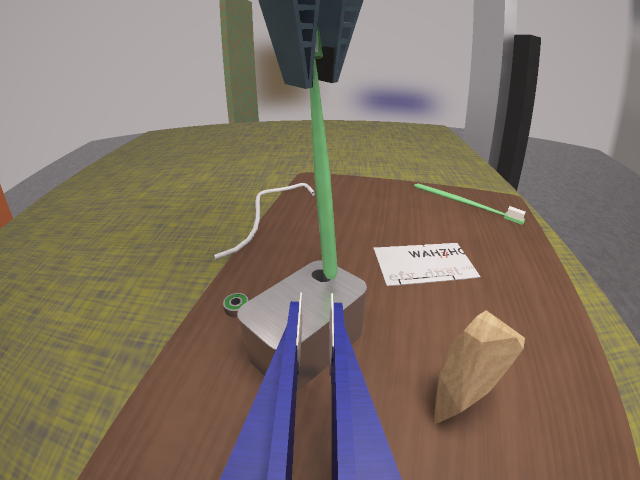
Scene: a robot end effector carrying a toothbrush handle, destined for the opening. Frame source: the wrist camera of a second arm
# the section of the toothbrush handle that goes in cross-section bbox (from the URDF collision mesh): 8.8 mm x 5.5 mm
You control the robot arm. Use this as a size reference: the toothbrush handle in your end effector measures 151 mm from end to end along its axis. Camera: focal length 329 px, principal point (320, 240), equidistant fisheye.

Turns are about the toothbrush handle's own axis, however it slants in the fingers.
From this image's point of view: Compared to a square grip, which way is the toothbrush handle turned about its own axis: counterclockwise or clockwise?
counterclockwise
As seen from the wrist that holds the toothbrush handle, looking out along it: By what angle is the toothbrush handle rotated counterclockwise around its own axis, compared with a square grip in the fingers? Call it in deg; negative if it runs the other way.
24
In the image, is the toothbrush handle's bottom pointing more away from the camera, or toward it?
away
